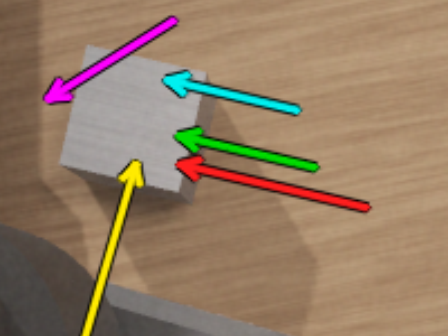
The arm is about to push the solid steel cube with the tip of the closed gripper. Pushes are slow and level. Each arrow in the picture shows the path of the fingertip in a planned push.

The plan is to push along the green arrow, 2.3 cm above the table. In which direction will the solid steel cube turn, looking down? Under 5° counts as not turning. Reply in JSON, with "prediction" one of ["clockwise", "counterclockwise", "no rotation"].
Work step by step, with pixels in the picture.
The push goes from (314, 167) to (179, 136).
In the picture, it goes mostly left.
The center of mass is at (142, 129). Projected to the push's height, it's at (138, 124).
The push's line passes through the center of mass.
Pushing left, through the center of mass, slides it with almost no turn.
Answer: {"prediction": "no rotation"}
